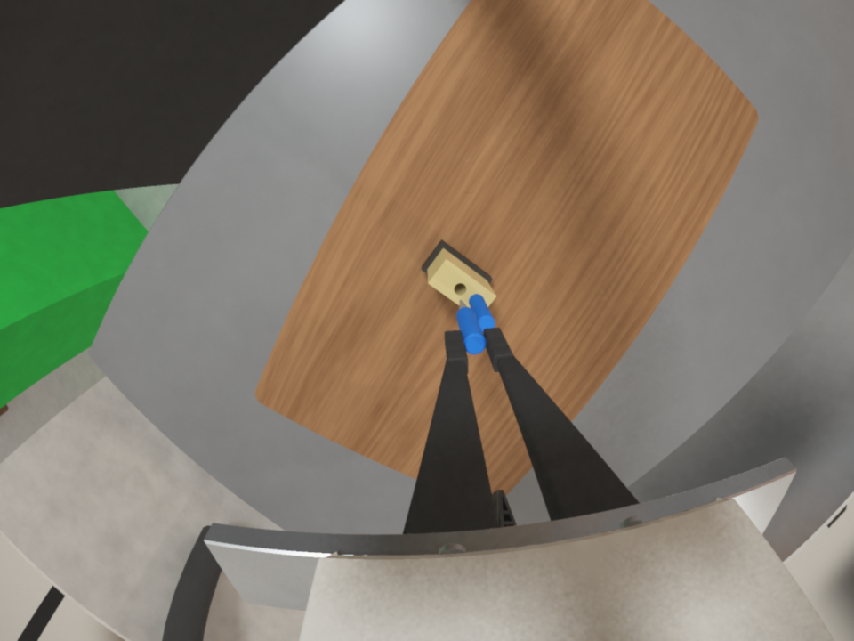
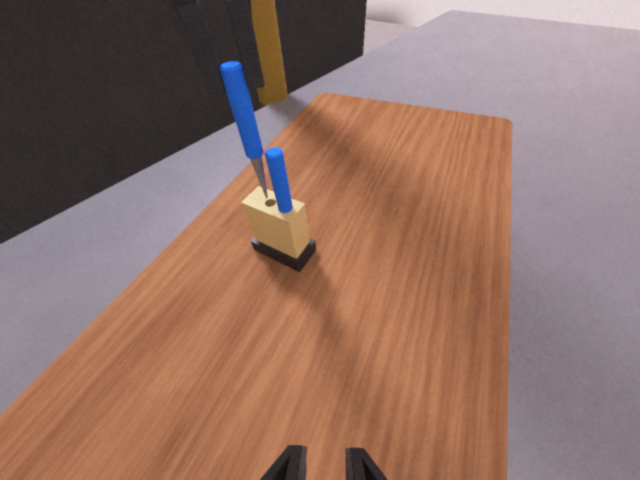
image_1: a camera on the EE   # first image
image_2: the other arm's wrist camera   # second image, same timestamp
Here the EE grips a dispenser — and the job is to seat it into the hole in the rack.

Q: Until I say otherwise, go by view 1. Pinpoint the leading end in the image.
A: [460, 300]

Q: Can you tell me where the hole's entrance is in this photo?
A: [460, 289]

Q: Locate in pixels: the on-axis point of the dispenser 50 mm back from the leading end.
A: [468, 325]

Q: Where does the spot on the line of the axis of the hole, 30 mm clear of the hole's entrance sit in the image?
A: [464, 302]

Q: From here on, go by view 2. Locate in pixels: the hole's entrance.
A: [270, 202]

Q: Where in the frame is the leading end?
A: [266, 197]

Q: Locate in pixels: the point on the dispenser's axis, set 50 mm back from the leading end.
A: [247, 125]

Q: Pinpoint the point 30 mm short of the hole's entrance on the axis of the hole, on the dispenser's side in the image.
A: [260, 168]

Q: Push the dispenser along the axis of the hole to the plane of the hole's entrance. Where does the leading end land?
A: [269, 207]

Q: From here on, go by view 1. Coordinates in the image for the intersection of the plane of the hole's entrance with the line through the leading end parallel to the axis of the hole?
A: [459, 296]

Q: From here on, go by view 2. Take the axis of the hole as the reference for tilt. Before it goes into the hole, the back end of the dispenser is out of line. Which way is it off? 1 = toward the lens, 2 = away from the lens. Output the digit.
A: 2

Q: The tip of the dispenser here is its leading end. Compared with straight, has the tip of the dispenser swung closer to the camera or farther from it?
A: closer

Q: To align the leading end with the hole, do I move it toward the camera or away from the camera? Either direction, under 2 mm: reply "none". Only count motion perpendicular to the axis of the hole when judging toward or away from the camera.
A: away

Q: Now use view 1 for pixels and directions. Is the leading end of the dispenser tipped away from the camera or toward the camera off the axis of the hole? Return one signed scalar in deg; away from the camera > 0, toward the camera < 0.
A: 2

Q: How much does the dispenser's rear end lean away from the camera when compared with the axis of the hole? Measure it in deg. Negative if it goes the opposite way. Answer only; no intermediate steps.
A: -2
